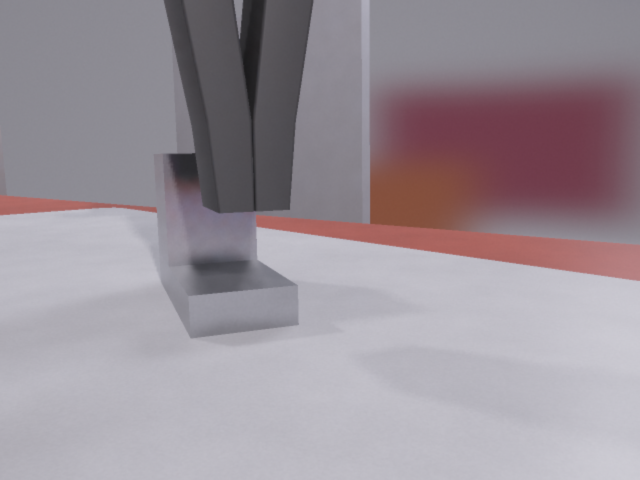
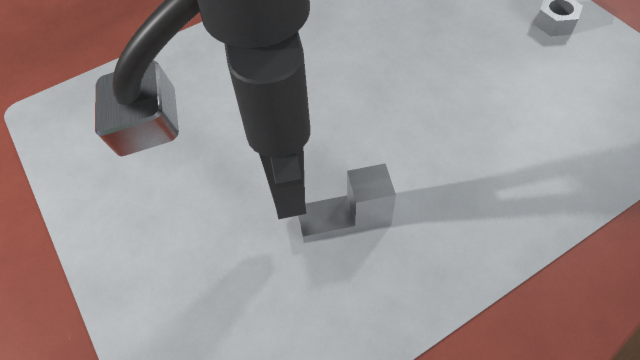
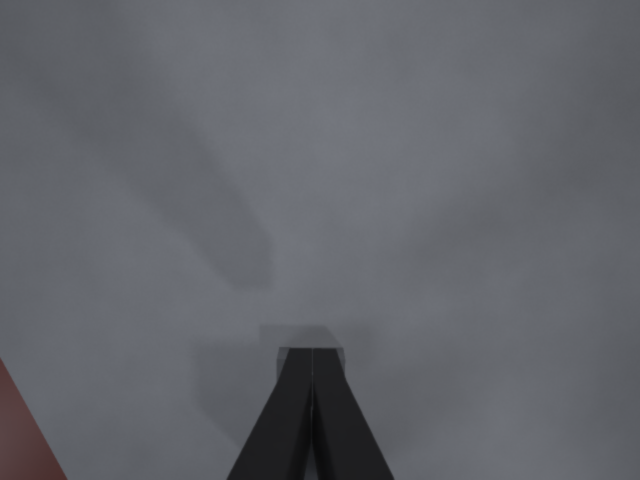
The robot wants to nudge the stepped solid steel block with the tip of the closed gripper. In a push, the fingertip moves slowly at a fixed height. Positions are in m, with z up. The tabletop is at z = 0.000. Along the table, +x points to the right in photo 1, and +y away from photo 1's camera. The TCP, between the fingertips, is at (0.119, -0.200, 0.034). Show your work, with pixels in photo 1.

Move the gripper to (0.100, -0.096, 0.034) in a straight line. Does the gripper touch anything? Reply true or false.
Path of the gripper's tip: (244, 207) to (232, 186)
Height above the table: 0.034 m to 0.034 m
After 0.039 m, a finger hits the stepped solid steel block at (206, 195).
Answer: true
